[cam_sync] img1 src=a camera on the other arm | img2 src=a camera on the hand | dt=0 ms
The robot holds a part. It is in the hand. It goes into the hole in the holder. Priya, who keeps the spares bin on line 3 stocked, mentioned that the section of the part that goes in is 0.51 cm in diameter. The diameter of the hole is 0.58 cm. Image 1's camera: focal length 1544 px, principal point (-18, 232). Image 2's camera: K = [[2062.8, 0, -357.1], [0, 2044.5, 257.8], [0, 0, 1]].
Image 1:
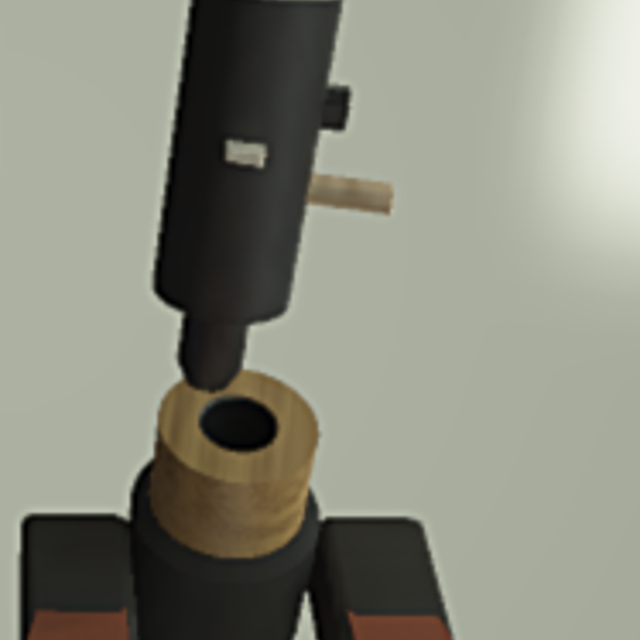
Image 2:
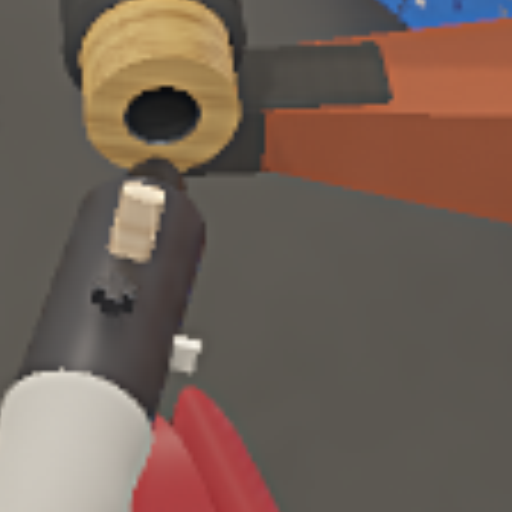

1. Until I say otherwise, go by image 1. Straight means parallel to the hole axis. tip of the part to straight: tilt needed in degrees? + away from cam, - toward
+15°

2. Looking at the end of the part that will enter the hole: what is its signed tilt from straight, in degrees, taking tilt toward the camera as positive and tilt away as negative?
15°

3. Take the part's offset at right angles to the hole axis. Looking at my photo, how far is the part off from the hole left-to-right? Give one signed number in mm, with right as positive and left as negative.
-2.9 mm

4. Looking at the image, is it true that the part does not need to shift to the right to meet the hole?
No

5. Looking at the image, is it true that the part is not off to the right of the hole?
Yes
